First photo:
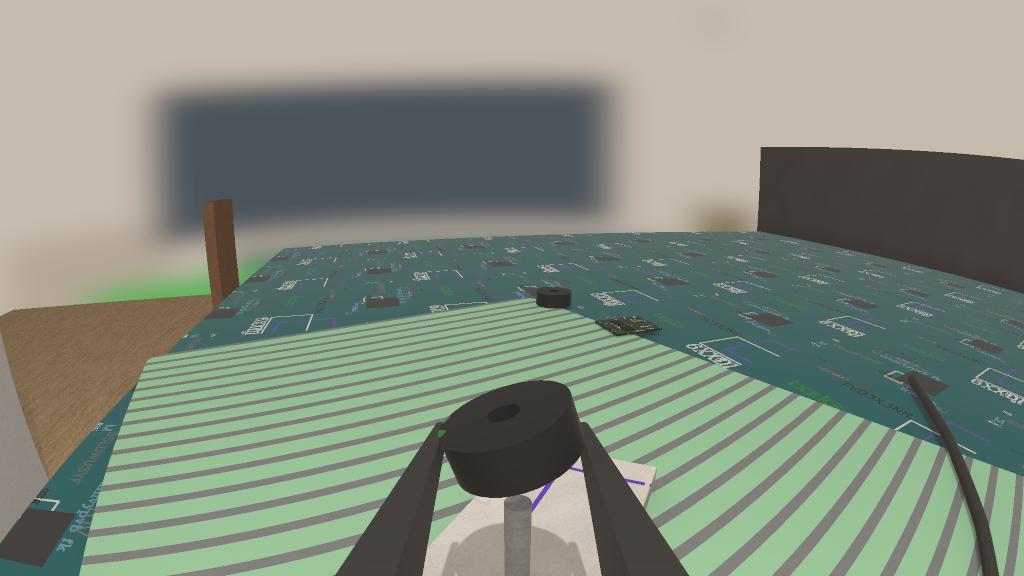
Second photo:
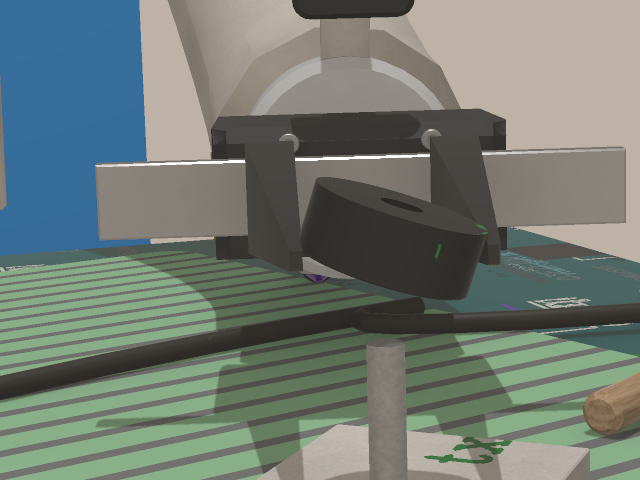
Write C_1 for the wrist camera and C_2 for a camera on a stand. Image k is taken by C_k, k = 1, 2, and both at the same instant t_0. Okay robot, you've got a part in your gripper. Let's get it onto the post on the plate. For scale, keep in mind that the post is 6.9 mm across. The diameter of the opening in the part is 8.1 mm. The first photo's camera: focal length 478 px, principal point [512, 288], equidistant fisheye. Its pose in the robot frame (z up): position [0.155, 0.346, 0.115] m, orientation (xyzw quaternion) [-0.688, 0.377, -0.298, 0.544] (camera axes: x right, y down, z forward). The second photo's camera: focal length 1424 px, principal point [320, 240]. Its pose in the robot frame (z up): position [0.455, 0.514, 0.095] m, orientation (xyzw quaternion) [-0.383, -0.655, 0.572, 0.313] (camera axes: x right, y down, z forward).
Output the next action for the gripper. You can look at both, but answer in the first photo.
Swing the part's tail end 18° to the right, pivoting on its bottom. Move the part 1 mm nearer to the camera. Then push it straight on.

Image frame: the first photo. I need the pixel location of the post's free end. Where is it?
[517, 502]

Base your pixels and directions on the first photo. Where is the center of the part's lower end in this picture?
[520, 456]

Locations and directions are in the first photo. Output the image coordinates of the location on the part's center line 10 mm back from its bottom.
[506, 420]

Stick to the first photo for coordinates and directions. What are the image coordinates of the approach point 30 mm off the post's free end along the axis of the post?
[518, 396]

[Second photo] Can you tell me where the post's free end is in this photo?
[385, 342]

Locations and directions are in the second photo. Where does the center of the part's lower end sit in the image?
[381, 269]

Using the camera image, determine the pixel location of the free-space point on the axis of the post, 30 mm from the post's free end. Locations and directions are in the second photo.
[381, 176]

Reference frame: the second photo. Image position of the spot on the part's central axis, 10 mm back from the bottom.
[398, 216]

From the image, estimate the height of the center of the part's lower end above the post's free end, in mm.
14

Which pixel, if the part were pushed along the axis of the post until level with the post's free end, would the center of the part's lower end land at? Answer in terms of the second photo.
[383, 344]

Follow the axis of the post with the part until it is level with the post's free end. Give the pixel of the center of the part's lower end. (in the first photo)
[519, 500]
